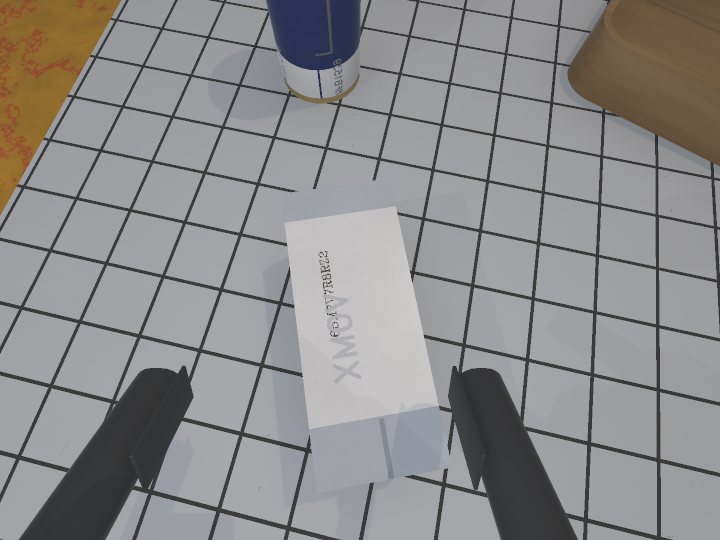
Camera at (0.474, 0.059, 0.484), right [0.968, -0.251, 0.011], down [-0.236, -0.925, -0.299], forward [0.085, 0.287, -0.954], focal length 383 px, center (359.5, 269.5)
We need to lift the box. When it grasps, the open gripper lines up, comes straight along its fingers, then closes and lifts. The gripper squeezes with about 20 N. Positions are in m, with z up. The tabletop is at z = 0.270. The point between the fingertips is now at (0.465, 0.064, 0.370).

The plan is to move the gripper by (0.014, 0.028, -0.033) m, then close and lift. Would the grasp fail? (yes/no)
no

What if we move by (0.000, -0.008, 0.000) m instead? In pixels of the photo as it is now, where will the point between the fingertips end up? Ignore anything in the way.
(326, 408)

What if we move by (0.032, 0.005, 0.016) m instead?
(433, 327)

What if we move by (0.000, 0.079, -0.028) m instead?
(284, 190)

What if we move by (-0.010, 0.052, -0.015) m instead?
(263, 243)

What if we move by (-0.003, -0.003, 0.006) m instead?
(307, 393)

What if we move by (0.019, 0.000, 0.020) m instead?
(390, 358)

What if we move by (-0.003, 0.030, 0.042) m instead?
(255, 228)
